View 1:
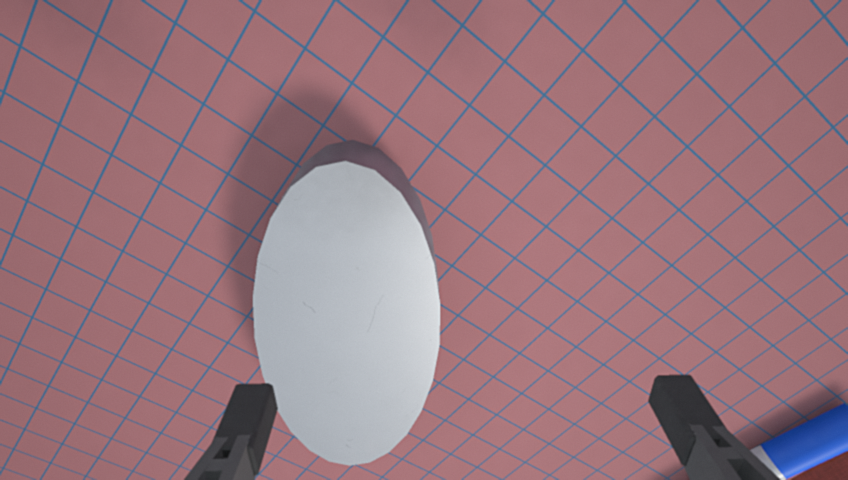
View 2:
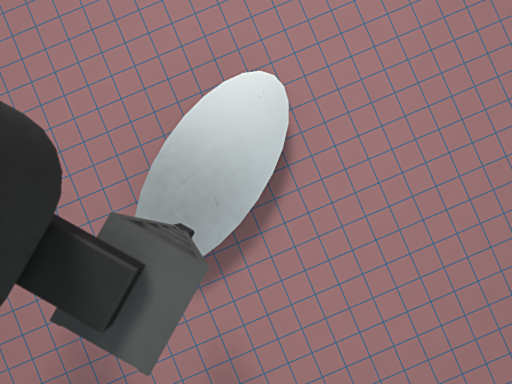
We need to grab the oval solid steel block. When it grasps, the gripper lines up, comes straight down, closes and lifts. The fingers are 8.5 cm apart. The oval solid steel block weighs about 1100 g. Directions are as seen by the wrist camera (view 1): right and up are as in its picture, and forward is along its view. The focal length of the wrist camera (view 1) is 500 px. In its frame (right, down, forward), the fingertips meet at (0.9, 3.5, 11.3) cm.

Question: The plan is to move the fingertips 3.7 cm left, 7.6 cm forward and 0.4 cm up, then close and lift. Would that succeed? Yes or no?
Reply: Yes

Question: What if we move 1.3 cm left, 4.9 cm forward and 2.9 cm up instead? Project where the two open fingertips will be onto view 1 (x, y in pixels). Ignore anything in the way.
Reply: (280, 259) and (541, 255)

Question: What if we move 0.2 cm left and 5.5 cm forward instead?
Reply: (318, 345) and (571, 340)

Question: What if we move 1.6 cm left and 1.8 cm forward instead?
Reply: (236, 374) and (559, 367)

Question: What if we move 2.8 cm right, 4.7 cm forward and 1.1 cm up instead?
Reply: (408, 316) and (672, 311)
